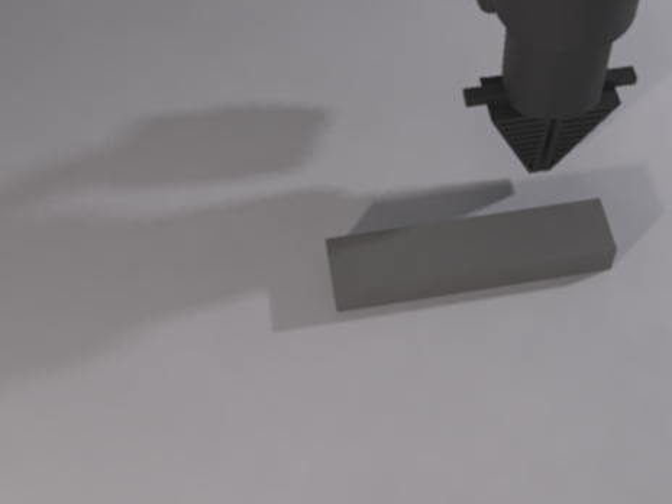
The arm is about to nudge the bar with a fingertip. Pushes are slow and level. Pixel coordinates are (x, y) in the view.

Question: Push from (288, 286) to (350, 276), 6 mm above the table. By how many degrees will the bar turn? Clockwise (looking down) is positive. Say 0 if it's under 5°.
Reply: 0

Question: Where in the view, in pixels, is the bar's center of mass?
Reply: (470, 254)

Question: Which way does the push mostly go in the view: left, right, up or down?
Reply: right
